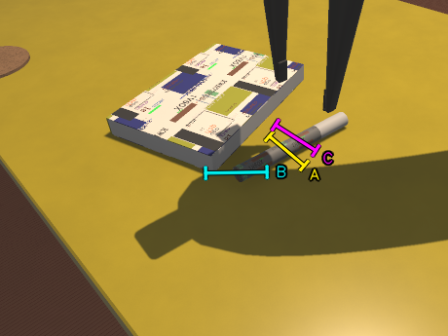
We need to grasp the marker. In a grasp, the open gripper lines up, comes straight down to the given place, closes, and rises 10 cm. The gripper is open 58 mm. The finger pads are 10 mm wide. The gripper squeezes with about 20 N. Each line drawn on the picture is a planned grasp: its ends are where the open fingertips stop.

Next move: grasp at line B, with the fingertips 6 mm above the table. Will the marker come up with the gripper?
No.
